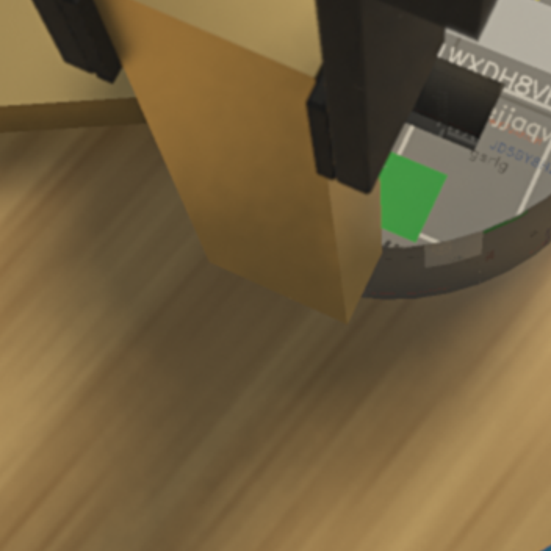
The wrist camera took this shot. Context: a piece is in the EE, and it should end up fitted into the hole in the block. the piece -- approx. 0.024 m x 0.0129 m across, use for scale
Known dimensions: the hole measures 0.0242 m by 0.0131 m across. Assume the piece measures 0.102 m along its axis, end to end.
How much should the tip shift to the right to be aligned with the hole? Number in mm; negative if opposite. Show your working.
Tip at (295, 256), hole at (422, 89)
Gap along the axis ≈ 2.8 mm
Pushed straight in, it lands at (297, 261)
Its miss has a component of 150.1 px to the left
Scale that way ≈ 6.18 px/mm
Offset = 150.1 / 6.18 = 24.3 mm
Answer: 24.3

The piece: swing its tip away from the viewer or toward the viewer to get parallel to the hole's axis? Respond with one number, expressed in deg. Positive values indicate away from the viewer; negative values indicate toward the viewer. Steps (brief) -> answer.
If it were straight, the piece would be seen about 18° from end-on
It's seen about 16° from end-on
Its upper end leans 18 - 16 = 2° toward the viewer, so its tip points away from the viewer
Answer: -2

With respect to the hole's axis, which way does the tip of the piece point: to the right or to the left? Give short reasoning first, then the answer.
Tip at (295, 256)
50 mm back along its center line: (271, 151)
If it were straight, that would be at (259, 143)
The difference has a component of 10.6 px to the right
At about 7.91 px/mm, that's 10.6 / 7.91 = 1.3 mm
Its upper end leans asin(1.3 / 50) = 1° that way, so its tip points to the left
Answer: left

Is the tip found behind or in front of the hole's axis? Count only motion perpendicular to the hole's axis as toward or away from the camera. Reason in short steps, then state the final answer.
Tip at (295, 256), hole at (422, 89)
Gap along the axis ≈ 2.8 mm
Pushed straight in, it lands at (297, 261)
Its miss has a component of 150.8 px toward the viewer
Scale that way ≈ 5.81 px/mm
Offset = 150.8 / 5.81 = 26.0 mm
Answer: in front

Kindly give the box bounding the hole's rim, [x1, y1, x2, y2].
[339, 29, 506, 151]

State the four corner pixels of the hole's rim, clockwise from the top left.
(372, 29), (506, 83), (474, 151), (339, 95)

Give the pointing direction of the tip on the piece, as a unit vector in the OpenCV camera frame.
[0.02, 0.33, 0.94]

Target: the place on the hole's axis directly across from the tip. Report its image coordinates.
(422, 83)

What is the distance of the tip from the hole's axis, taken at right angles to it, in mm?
35.6
